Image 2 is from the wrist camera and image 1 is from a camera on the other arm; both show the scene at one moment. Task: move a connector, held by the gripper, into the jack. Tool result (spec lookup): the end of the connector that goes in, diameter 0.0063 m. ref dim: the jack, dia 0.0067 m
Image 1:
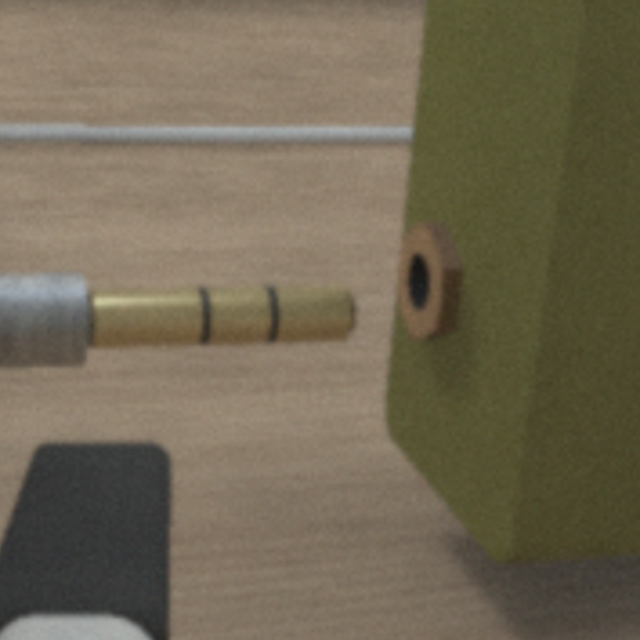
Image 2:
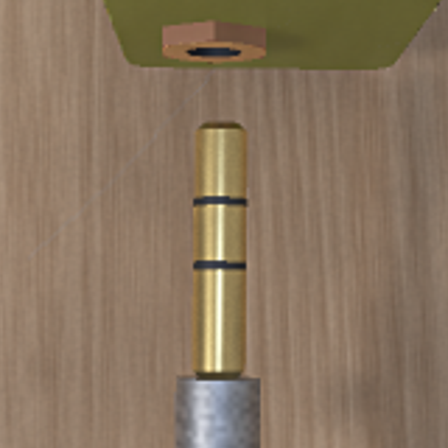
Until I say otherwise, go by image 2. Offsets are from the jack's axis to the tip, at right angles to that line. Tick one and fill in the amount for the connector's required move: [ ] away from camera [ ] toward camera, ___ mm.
Toward camera, 3.1 mm
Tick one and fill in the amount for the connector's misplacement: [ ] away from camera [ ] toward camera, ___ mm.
Away from camera, 3.1 mm
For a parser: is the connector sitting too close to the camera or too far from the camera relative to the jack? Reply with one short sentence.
It is too far from the camera.
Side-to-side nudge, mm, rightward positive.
-1.0 mm
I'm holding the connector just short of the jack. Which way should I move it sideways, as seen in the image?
Left.
